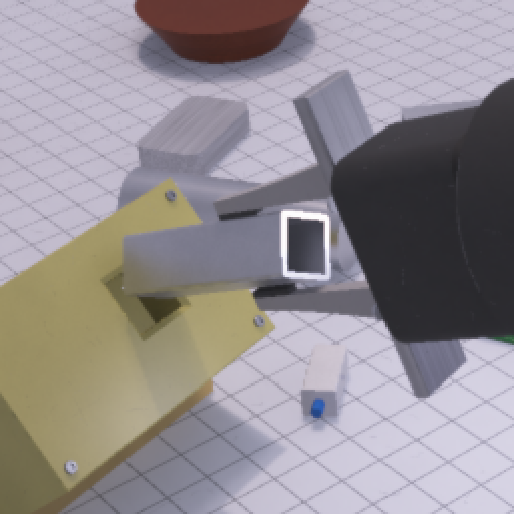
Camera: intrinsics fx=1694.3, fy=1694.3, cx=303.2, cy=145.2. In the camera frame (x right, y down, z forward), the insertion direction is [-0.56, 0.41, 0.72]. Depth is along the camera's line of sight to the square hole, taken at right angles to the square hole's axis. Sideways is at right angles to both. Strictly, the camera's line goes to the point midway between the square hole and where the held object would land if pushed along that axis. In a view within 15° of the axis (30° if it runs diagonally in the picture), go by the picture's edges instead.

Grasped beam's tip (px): (147, 267)
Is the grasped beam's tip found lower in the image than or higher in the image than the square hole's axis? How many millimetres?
Higher, 7 mm
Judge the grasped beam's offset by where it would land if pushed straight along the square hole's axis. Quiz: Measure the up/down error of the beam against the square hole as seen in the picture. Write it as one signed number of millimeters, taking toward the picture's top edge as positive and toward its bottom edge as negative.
+7 mm
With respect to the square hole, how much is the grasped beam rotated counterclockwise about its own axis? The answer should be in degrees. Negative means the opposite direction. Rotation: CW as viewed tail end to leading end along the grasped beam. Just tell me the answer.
-30
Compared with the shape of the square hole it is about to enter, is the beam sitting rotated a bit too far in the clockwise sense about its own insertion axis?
Yes
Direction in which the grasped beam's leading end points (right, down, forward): [-0.71, 0.14, 0.69]
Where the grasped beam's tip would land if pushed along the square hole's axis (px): (138, 273)
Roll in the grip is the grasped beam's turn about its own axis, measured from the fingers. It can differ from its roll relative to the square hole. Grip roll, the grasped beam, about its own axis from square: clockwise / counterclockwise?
Clockwise
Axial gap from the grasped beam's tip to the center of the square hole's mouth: 6 mm
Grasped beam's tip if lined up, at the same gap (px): (156, 286)
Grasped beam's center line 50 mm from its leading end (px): (251, 253)
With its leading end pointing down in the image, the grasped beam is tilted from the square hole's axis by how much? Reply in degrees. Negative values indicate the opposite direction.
-18
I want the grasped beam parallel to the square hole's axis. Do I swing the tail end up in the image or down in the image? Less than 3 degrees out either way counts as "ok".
Up
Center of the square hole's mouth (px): (146, 293)
